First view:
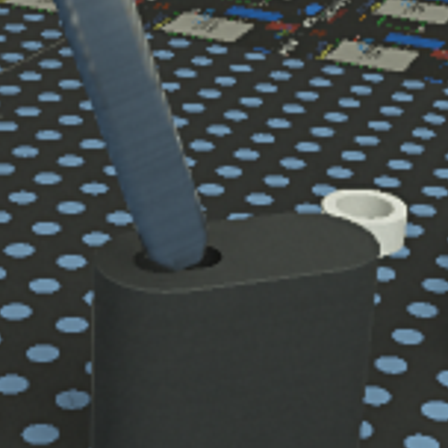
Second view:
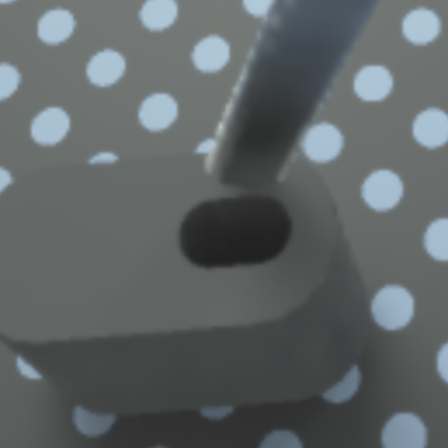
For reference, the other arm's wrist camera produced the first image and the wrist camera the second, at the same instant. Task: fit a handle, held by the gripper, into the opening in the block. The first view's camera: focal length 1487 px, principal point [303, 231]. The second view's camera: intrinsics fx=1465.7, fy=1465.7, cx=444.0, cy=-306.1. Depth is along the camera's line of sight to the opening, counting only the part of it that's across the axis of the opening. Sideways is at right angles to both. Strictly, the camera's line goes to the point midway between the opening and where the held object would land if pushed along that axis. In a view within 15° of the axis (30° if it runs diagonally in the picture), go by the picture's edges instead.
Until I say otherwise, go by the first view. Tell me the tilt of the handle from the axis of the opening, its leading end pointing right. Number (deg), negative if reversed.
18

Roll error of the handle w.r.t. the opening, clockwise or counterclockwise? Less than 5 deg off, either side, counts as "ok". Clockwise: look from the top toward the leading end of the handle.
ok

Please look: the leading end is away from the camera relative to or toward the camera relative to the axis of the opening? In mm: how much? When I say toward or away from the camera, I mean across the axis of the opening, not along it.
toward, 6.5 mm

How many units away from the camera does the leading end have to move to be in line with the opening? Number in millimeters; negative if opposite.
6.5

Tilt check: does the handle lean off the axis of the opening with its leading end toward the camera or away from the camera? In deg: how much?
away, 8 deg

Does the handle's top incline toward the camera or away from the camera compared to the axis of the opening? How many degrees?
toward, 8 deg
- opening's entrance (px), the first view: [177, 257]
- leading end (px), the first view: [184, 262]
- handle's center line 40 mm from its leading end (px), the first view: [107, 39]
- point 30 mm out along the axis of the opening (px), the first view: [184, 82]
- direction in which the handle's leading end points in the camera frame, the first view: [0.23, 0.81, 0.54]
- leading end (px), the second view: [242, 175]
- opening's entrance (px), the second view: [235, 231]
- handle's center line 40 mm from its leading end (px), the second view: [303, 45]
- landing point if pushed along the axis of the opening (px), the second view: [245, 181]
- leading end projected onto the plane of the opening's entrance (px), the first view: [183, 276]

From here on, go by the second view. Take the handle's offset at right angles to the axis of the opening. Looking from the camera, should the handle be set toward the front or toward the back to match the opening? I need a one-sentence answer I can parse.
It should be set toward the front.

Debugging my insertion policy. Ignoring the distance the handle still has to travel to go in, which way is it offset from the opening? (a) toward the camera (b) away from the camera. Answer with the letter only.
b
